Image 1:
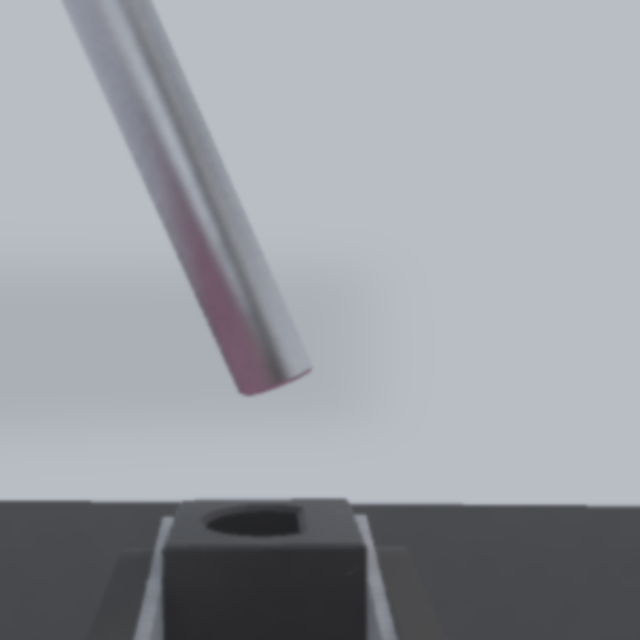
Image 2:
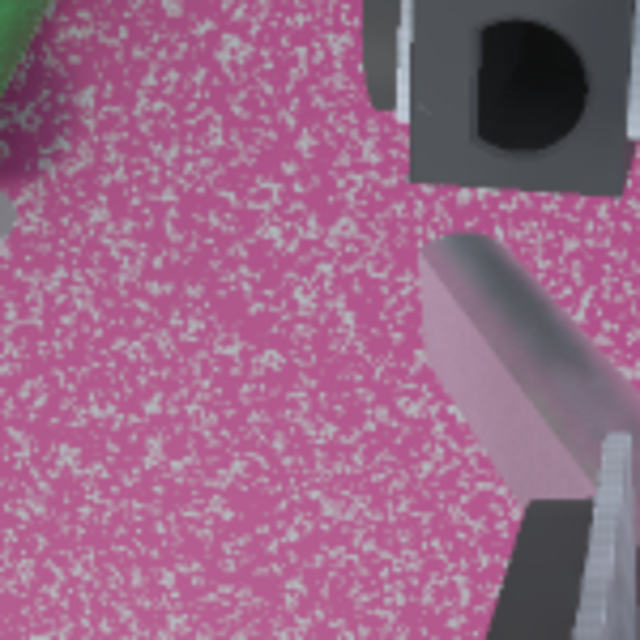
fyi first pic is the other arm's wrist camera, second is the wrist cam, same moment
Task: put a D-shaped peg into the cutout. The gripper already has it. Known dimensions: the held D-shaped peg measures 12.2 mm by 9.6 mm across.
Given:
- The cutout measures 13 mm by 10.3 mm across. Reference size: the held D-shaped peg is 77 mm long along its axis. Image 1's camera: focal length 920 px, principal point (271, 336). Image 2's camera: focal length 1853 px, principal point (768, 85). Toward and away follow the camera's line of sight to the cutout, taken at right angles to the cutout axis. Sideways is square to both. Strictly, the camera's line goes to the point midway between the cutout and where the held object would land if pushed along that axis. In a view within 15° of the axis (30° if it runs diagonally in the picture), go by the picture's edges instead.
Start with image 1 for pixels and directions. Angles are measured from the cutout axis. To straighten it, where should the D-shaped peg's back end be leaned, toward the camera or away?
It should be leaned away from the camera.
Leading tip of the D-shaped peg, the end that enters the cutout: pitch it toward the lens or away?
Toward the lens
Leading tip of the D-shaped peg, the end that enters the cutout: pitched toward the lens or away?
Away
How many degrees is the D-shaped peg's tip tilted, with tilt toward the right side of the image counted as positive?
23.2°
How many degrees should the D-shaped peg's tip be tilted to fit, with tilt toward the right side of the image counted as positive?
-23.2°
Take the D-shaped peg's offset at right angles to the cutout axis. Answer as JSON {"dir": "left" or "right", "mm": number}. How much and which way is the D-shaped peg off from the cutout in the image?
{"dir": "right", "mm": 2.5}
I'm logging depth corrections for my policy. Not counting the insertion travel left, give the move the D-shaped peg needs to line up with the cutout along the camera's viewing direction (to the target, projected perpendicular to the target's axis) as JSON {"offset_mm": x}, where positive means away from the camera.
{"offset_mm": -15.3}
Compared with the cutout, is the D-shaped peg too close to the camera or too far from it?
Too far
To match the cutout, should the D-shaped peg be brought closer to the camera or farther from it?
Closer
